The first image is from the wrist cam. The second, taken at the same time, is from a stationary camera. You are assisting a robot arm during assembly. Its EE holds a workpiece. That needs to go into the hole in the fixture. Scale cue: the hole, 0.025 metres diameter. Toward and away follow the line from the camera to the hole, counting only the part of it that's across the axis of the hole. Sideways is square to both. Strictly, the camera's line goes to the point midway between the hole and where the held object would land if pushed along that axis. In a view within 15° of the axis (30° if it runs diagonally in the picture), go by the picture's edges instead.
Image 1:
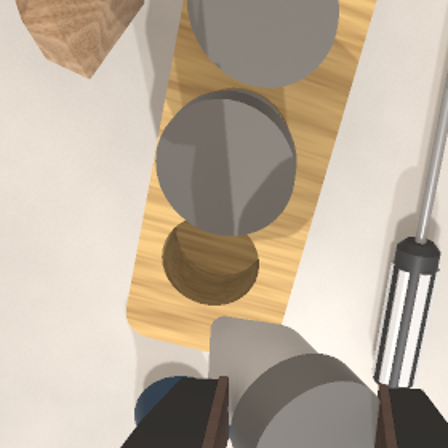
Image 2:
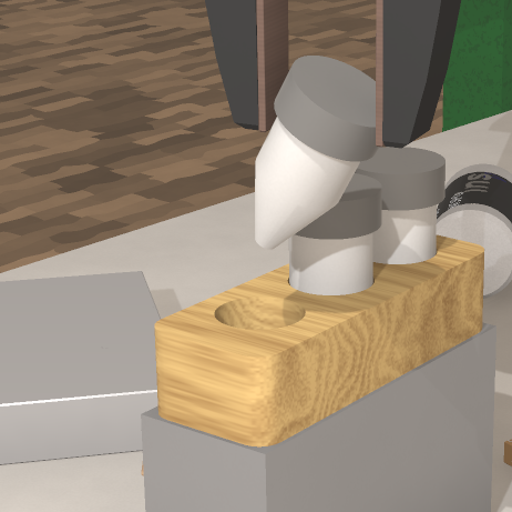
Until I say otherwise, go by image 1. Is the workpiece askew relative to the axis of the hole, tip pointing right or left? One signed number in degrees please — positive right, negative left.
-28

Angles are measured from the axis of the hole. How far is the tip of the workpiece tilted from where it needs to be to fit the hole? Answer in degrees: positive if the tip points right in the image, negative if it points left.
-28°

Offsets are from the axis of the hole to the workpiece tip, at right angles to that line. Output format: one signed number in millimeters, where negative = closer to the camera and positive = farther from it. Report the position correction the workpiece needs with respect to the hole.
-5.4

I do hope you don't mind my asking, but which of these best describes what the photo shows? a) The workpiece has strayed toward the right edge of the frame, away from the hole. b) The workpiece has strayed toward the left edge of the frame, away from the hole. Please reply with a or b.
a

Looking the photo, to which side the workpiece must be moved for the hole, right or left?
Left

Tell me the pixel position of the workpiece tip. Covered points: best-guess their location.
(222, 327)

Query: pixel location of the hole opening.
(210, 262)

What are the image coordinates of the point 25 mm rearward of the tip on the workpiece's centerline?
(266, 379)

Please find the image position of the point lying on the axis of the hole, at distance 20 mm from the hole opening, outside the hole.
(199, 292)

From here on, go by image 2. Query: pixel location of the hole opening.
(260, 312)

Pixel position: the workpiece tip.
(265, 241)

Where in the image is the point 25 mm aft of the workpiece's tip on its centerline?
(303, 168)

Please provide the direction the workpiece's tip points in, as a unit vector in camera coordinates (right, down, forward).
[-0.45, 0.71, 0.54]

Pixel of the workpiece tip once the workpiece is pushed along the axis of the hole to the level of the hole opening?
(266, 324)

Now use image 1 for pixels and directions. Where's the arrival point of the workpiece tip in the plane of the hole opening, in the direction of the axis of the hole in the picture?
(232, 289)
